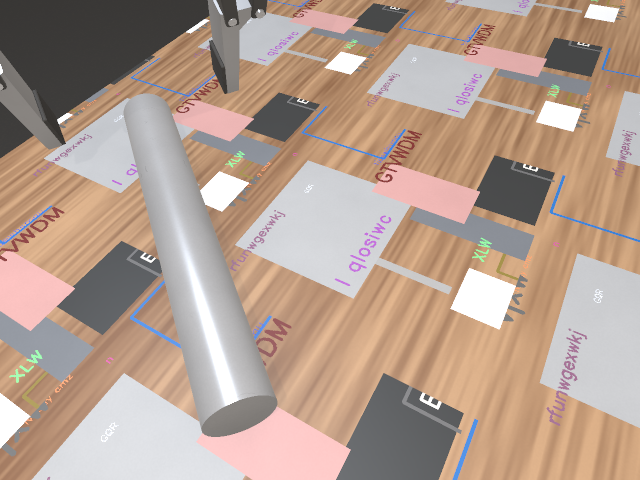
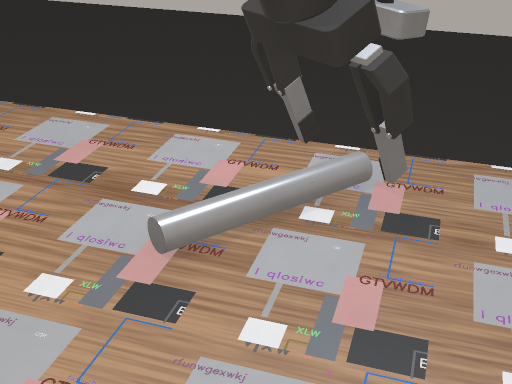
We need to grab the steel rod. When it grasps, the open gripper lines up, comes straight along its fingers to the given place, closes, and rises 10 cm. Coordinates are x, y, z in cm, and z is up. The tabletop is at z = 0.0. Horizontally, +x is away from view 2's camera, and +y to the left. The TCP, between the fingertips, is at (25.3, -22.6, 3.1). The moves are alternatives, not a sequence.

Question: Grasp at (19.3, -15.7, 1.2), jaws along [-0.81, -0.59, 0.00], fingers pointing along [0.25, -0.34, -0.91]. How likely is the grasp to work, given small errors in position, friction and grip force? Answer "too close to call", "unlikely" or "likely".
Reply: likely

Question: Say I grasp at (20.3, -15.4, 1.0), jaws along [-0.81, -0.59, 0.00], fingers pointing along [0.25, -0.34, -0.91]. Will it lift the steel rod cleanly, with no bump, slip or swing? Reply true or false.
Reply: true

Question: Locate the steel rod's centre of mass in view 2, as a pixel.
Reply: (269, 197)

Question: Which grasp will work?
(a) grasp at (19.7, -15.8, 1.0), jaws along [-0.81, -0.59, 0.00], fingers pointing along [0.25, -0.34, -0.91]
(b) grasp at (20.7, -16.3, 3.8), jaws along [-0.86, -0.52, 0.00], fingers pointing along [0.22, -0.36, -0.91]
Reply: (a)

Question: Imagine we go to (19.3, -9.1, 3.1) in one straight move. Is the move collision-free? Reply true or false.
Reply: true

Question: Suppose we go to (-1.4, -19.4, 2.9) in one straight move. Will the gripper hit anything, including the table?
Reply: Yes
